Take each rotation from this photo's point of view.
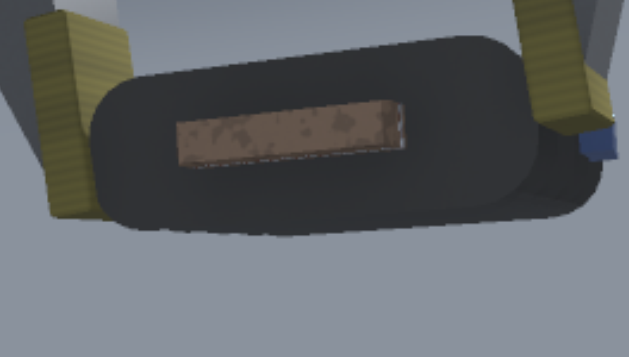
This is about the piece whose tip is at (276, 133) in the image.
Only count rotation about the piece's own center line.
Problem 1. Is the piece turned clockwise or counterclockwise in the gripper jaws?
clockwise

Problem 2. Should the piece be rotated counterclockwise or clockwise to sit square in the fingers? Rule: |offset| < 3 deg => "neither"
counterclockwise
